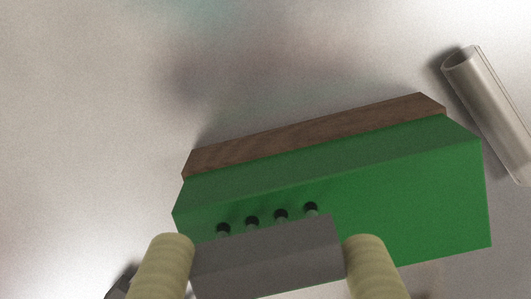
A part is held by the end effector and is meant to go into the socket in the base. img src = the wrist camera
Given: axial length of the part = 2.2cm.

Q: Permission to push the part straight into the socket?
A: Yes. It's lined up and straight, so push it straight in.

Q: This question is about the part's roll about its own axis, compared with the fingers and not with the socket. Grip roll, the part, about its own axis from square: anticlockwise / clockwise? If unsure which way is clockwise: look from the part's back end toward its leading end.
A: anticlockwise

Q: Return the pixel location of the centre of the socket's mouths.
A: [266, 219]

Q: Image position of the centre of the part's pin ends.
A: [266, 225]

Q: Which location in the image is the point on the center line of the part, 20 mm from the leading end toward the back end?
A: [267, 271]

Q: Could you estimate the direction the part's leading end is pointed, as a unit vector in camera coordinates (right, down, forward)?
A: [0.00, -0.33, 0.94]

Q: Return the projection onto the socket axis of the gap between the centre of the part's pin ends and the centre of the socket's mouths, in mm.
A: 3.1 mm

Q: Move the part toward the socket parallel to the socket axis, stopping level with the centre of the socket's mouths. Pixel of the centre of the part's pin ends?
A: [266, 219]

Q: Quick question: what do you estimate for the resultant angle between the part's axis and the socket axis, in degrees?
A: 0.2 degrees
